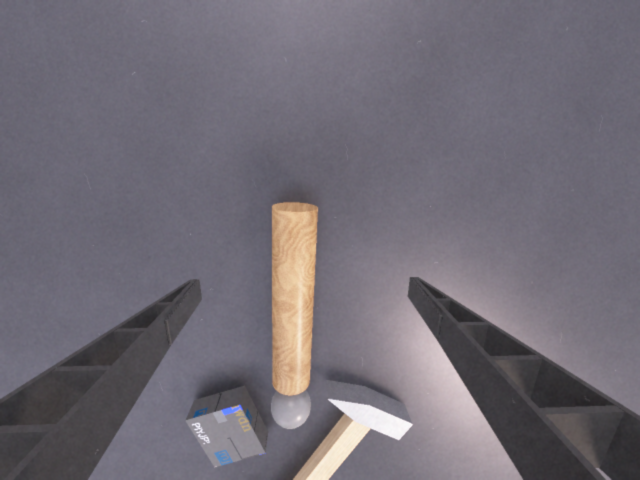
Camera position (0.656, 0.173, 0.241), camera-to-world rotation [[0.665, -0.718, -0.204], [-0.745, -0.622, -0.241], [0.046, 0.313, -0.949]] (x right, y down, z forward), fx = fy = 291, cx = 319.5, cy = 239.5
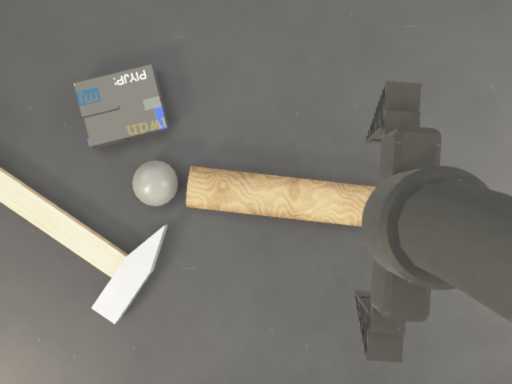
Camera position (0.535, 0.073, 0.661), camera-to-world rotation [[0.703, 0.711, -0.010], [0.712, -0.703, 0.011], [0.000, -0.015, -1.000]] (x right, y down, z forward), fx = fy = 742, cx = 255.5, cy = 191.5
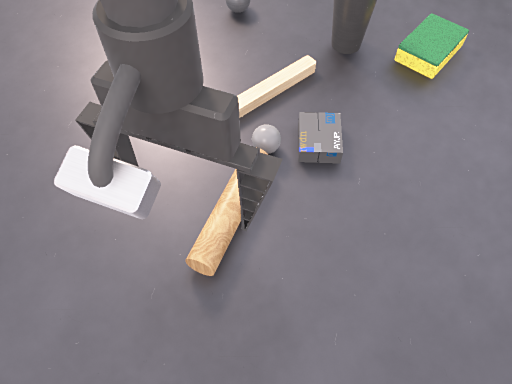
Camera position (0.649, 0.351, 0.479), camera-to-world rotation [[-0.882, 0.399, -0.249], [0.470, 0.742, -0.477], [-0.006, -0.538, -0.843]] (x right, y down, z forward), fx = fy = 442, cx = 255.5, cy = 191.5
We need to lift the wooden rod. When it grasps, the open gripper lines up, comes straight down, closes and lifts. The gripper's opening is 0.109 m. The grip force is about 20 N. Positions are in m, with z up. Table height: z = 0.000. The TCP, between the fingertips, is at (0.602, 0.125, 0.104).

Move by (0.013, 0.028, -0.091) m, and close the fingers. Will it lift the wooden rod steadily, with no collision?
Yes
